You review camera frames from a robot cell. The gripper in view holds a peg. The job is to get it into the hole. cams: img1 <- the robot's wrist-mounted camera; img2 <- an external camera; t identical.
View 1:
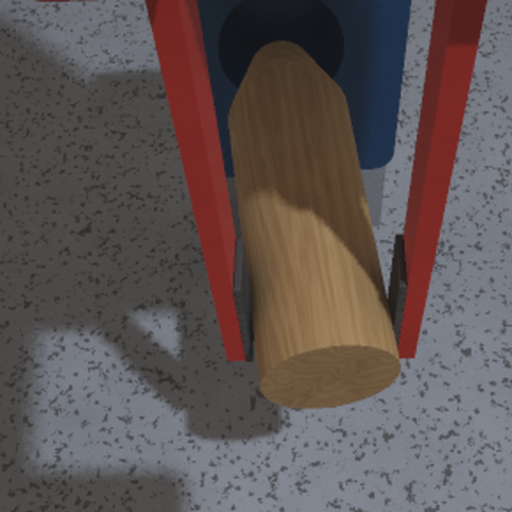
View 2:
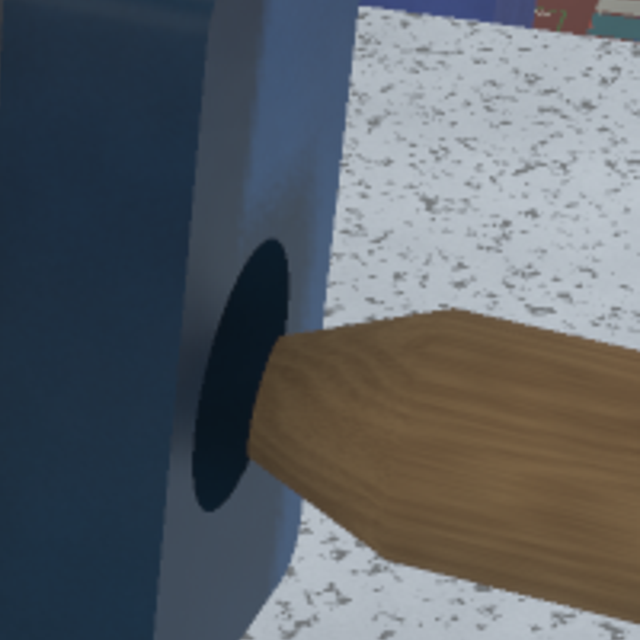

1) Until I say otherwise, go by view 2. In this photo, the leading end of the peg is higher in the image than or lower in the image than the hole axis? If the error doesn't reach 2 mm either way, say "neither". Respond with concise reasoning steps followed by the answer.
Tip at [266, 397], hole at [241, 375]
Gap along the axis ≈ 3.0 mm
Pushed straight in, it lands at [238, 390]
Its miss has a component of 15.3 px down in the image
Scale that way ≈ 9.89 px/mm
Offset = 15.3 / 9.89 = 1.5 mm
=> neither

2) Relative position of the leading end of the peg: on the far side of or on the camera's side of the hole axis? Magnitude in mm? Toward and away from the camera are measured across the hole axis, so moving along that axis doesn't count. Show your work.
View 2: tip at [266, 397], hole at [241, 375]
View 1: tip at [279, 65], hole at [281, 50]
Let g be the gap along the axis, d the offset away from view 2's camera, and s the offset downward in view 2
s ≈ 1.5 mm
In view 2 it looks 2.9 mm out along the axis: 0.97 g + 0.25 d = 2.9
In view 1 it looks -0.5 mm across the axis (right is positive): 0.87 d - 0.48 s = -0.5
Solving: g = 2.9 mm, d = 0.3 mm
=> 0.3 mm to the far side

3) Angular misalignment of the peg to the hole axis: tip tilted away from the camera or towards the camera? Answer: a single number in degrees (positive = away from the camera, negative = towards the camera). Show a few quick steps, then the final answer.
If it were straight, the peg would be seen about 76° from end-on
It's seen about 82° from end-on
Its rear end leans 82 - 76 = 6° away from the camera, so its tip points towards the camera
=> -6
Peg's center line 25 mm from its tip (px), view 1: [293, 151]
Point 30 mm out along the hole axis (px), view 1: [286, 148]
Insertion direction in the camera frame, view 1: [-0.05, -0.90, 0.43]
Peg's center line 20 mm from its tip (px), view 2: [463, 445]
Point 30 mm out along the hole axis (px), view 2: [535, 442]
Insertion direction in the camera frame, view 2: [-0.87, -0.24, 0.42]
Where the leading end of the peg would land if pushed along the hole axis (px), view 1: [279, 56]

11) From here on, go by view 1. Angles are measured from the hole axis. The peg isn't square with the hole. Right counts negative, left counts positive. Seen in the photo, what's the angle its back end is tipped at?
-5°
